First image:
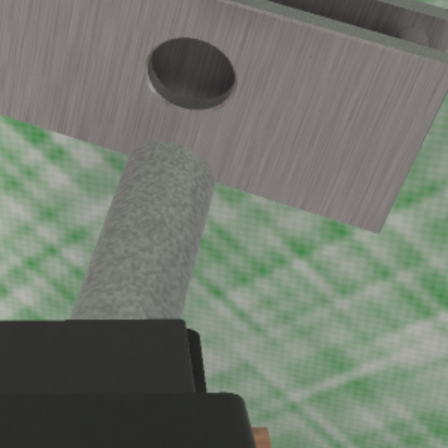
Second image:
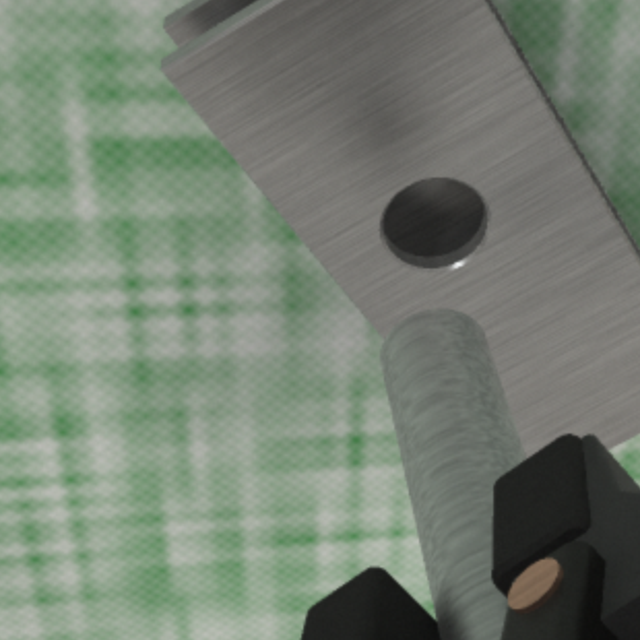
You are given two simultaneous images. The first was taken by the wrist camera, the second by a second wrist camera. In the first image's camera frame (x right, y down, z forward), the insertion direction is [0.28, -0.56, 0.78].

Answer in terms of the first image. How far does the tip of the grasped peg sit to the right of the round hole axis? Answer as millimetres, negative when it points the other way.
1.8
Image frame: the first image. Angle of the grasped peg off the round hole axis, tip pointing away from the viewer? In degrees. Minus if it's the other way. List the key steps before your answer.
If it were straight, the grasped peg would be seen about 44° from end-on
It's seen about 46° from end-on
Its tail end leans 46 - 44 = 2° away from the viewer, so its tip points toward the viewer
Answer: -2
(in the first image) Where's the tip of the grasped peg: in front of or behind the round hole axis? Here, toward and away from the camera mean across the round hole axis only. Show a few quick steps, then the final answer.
The first image: tip at (169, 176), round hole at (190, 76)
The second image: tip at (434, 353), round hole at (435, 226)
Let g be the gap along the axis, d the offset away from the first image's camera, and s the offset to the right in the first image
s ≈ 1.8 mm
In the first image it looks 13.7 mm out along the axis: 0.62 g + 0.78 d - 0.01 s = 13.7
In the second image it looks -3.8 mm across the axis (right is positive): 0.96 d - 0.28 s = -3.8
Solving: g = 26.4 mm, d = -3.4 mm
Answer: in front
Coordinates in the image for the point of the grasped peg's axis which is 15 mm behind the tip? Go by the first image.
(143, 259)
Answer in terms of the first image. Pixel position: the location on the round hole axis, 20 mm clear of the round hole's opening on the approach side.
(161, 158)
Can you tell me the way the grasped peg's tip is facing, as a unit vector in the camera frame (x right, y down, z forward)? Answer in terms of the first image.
[0.27, -0.60, 0.76]
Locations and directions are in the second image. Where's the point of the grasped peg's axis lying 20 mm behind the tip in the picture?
(466, 469)
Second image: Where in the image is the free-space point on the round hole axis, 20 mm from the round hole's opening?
(459, 317)
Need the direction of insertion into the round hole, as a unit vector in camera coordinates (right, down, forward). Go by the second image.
[-0.19, -0.60, 0.78]
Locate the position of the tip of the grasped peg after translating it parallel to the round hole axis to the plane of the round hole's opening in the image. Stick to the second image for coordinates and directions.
(406, 228)
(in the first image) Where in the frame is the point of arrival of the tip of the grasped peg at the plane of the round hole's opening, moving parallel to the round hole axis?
(206, 64)
